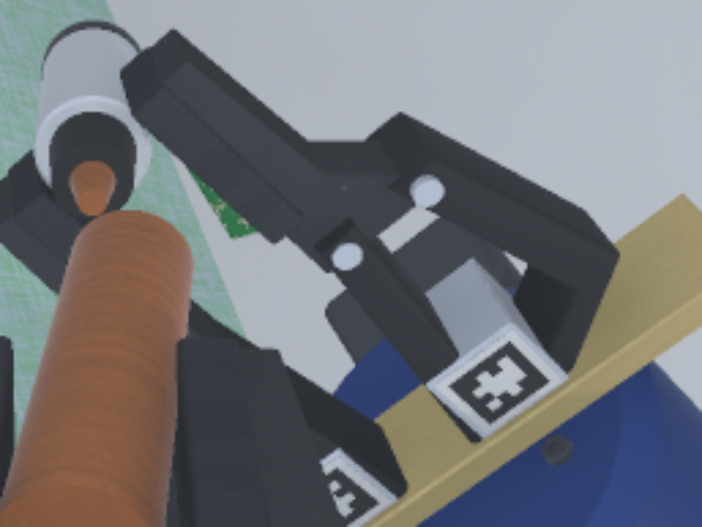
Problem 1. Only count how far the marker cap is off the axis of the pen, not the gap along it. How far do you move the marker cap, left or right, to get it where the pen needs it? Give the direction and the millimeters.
4.8 mm left
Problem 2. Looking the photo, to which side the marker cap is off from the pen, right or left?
Right
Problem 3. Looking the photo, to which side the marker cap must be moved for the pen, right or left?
Left
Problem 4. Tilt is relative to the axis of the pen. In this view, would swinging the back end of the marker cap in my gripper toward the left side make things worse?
Yes
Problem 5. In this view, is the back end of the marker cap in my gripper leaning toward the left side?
Yes
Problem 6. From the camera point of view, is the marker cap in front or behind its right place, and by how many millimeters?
Behind, 2.5 mm
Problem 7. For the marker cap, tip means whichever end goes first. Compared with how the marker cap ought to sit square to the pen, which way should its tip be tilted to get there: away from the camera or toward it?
Away from the camera
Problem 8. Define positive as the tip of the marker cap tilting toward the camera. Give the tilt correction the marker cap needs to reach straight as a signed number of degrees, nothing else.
-2.4
